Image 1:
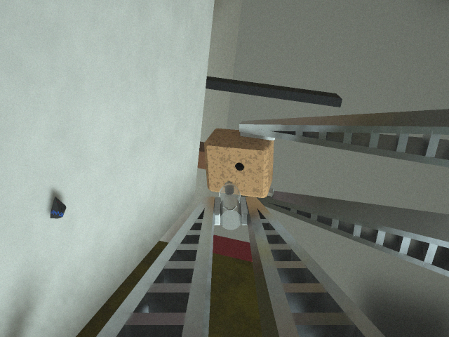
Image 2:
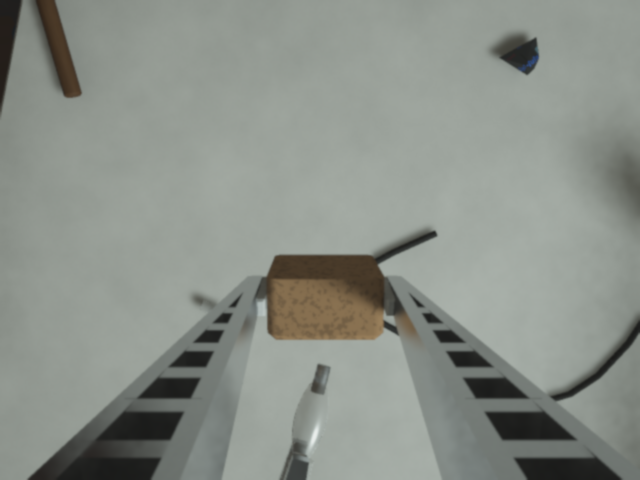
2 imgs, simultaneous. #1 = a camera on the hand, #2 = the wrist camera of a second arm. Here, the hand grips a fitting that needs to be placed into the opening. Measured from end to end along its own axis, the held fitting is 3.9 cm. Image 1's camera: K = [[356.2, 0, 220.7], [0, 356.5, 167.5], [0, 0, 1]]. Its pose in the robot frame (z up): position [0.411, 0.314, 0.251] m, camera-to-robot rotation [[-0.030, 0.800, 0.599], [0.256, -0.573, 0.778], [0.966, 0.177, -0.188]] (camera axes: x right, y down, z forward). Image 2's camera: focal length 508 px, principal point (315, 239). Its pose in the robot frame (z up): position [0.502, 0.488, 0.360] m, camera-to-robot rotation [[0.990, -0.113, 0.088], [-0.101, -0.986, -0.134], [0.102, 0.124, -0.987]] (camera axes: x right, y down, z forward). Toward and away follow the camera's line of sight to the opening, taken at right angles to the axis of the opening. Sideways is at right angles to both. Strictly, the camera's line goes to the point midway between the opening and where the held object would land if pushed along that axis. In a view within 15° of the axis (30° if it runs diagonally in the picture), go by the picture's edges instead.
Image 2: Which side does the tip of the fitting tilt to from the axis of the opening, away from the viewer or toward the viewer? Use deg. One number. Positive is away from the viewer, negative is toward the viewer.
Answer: 17
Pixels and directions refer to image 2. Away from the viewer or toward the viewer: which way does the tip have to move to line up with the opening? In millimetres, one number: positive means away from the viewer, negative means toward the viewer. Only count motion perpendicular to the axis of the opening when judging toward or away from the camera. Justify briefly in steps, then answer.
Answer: Image 2: tip at (324, 365), opening at (313, 325)
Image 1: tip at (229, 185), opening at (239, 166)
Let g be the gap along the axis, d the offset away from image 2's camera, and s the offset to the right in image 2
s ≈ 2.9 mm
In image 2 it looks 11.1 mm out along the axis: 0.95 g - 0.32 d = 11.1
In image 1 it looks -0.4 mm across the axis (right is positive): -0.91 d + 0.42 s = -0.4
Solving: g = 12.3 mm, d = 1.8 mm
Final answer: -1.8
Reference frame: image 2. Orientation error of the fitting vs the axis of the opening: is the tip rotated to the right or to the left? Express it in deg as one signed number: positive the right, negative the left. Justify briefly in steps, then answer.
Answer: Tip at (324, 365)
20 mm back along its center line: (305, 438)
If it were straight, that would be at (324, 431)
The difference has a component of 18.3 px to the left
At about 3.59 px/mm, that's 18.3 / 3.59 = 5.1 mm
Its rear end leans asin(5.1 / 20) = 15° that way, so its tip points to the right
Final answer: 15
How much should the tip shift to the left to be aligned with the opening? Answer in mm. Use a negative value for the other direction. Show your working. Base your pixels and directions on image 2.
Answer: Tip at (324, 365), opening at (313, 325)
Gap along the axis ≈ 12.3 mm
Pushed straight in, it lands at (324, 322)
Its miss has a component of 10.8 px to the right
Scale that way ≈ 3.67 px/mm
Offset = 10.8 / 3.67 = 2.9 mm
Final answer: 2.9
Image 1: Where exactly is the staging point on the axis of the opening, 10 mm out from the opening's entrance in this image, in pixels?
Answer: (234, 177)
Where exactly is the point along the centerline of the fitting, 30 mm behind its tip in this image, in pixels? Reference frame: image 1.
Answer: (230, 209)
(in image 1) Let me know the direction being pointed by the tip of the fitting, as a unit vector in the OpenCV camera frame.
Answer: [0.01, -0.26, 0.97]
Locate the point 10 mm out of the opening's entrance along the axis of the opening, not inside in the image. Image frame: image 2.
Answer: (313, 360)
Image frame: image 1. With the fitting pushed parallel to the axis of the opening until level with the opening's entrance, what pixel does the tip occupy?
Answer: (236, 171)
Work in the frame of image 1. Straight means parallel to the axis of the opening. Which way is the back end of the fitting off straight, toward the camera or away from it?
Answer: Toward the camera, by 21°.
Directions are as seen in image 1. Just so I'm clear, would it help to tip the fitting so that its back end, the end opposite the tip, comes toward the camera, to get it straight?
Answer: No
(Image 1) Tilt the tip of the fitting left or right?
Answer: Right
